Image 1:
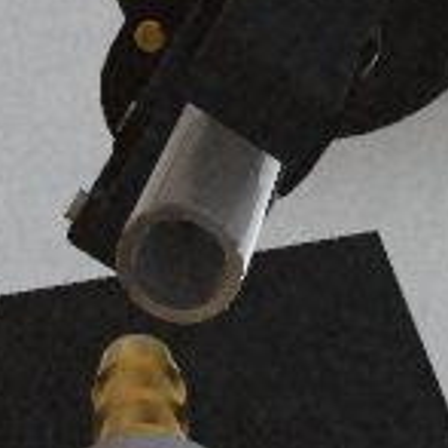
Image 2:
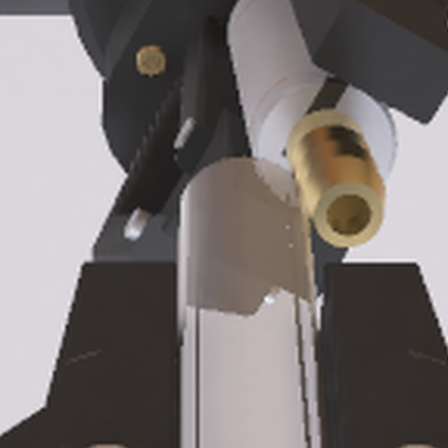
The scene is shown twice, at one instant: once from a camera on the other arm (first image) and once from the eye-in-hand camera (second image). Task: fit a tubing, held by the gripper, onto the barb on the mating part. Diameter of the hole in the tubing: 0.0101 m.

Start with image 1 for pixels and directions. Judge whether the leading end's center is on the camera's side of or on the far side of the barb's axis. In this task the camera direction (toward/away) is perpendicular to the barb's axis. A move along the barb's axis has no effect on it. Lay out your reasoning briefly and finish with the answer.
Image 1: leading end at (178, 265), barb at (137, 364)
Image 2: leading end at (243, 209), barb at (348, 215)
Let g be the gap along the axis, d the offset away from image 1's camera, and s the offset to the right in image 1
s ≈ 5.1 mm
In image 1 it looks 9.8 mm out along the axis: 0.56 g - 0.83 d + 0.02 s = 9.8
In image 2 it looks -4.3 mm out along the axis: 0.37 g + 0.75 d + 0.55 s = -4.3
Solving: g = 1.9 mm, d = -10.4 mm
Answer: Camera's side

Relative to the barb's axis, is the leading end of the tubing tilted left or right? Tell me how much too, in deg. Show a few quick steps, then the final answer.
Leading end at (178, 265)
30 mm back along its center line: (223, 158)
If it were straight, that would be at (165, 134)
The difference has a component of 55.7 px right
At about 8.48 px/mm, that's 55.7 / 8.48 = 6.6 mm
Its tail end leans asin(6.6 / 30) = 13° that way, so its leading end points left
Answer: Left, 13°

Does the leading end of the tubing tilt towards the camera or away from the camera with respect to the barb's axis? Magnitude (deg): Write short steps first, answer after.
Leading end at (178, 265)
30 mm back along its center line: (223, 158)
If it were straight, that would be at (165, 134)
The difference has a component of 25.3 px away from the camera
At about 7.83 px/mm, that's 25.3 / 7.83 = 3.2 mm
Its tail end leans asin(3.2 / 30) = 6° that way, so its leading end points towards the camera
Answer: Towards, 6°

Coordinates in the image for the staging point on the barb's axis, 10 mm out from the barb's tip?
(134, 313)

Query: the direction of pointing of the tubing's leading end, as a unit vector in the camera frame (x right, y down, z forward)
[-0.20, 0.55, -0.81]

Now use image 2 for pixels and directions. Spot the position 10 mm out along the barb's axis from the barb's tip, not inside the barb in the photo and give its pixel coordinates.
(360, 249)

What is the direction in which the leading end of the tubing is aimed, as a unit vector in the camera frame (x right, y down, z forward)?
[-0.02, -0.63, 0.78]

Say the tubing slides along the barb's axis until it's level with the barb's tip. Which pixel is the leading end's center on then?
(242, 202)

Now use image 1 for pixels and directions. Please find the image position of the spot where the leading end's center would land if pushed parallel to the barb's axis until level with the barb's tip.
(179, 275)

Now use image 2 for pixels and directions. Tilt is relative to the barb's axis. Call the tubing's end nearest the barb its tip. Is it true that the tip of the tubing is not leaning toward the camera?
No

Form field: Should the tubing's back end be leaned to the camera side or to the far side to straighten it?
The back end should be leaned 13° to the camera side.

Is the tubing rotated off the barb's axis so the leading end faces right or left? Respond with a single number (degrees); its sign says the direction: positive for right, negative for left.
5
